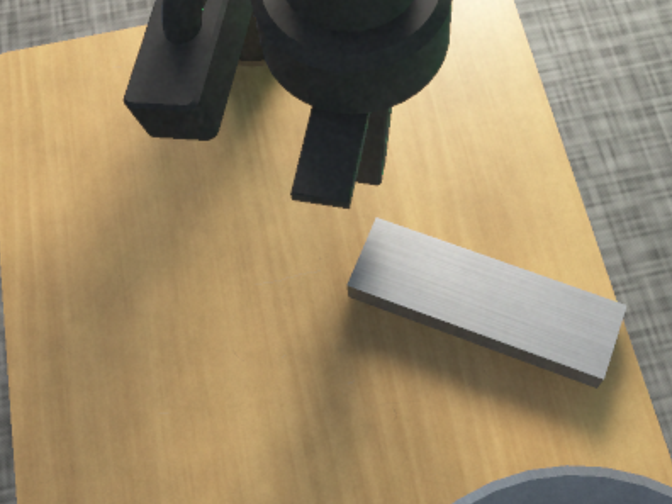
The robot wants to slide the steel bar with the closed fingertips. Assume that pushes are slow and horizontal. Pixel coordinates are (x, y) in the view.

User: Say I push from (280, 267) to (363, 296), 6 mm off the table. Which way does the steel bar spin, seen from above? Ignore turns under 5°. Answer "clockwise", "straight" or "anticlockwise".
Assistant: straight
